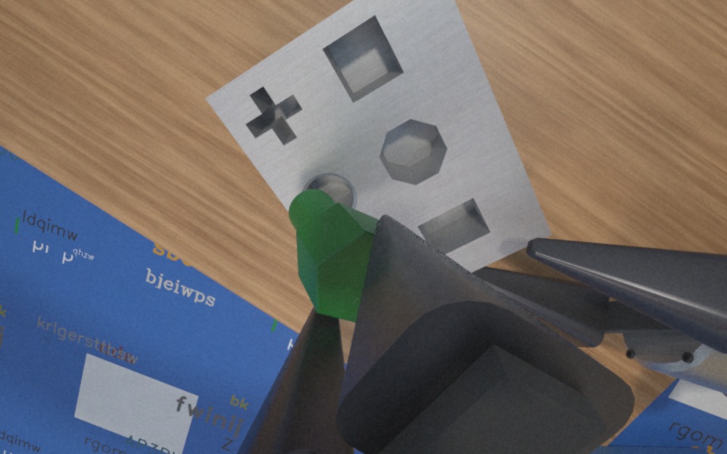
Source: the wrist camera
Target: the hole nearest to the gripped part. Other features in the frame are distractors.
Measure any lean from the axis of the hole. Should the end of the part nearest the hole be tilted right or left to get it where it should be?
right
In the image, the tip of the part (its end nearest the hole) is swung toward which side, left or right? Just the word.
left
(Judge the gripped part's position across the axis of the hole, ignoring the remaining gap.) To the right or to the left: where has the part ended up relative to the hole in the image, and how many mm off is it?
To the left, 7.1 mm
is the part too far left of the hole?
yes
